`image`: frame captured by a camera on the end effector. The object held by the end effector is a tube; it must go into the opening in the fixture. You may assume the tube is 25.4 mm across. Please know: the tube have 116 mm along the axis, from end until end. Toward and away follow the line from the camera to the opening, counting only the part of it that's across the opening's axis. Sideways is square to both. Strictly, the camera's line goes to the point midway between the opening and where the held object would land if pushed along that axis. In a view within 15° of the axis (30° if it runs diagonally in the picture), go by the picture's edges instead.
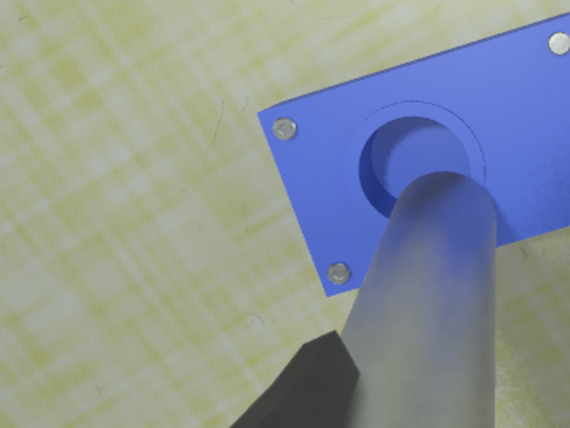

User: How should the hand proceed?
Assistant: Tilt the tube's back end 2° towards the camera, pivoting on its tip. Shift the tube 11.3 mm left and 8.3 mm towards the camera. Then slide it straight in.
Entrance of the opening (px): [414, 171]
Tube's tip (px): [444, 221]
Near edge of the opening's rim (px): [434, 120]
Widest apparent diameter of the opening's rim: 113 px
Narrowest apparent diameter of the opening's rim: 108 px
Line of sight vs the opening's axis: 14°
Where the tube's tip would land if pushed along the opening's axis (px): [445, 218]
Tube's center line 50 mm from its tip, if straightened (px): [422, 297]
